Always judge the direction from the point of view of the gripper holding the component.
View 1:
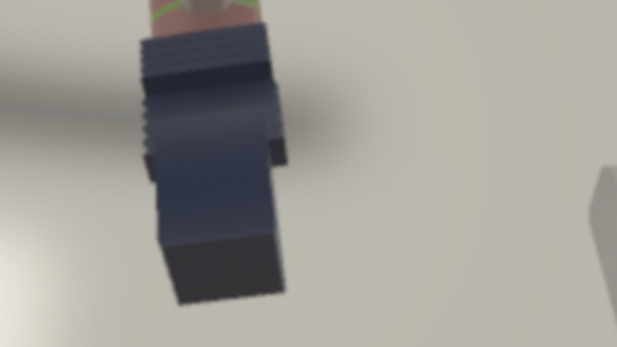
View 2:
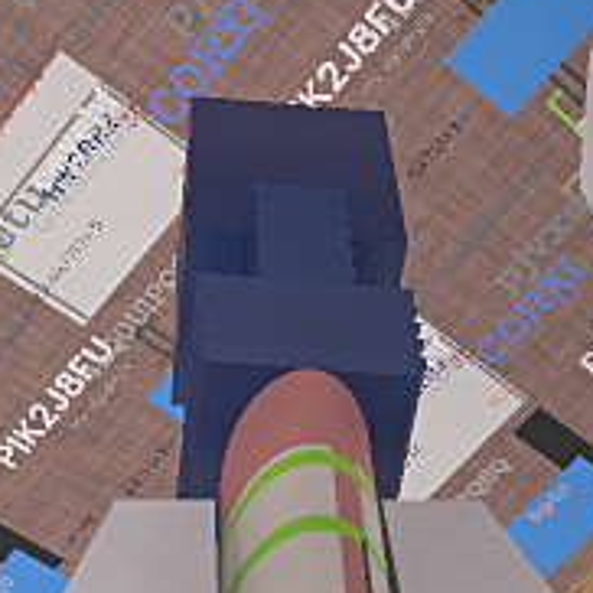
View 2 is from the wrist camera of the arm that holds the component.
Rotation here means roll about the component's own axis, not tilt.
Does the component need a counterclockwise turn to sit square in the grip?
yes
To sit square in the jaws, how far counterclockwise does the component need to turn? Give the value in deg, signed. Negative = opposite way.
+5
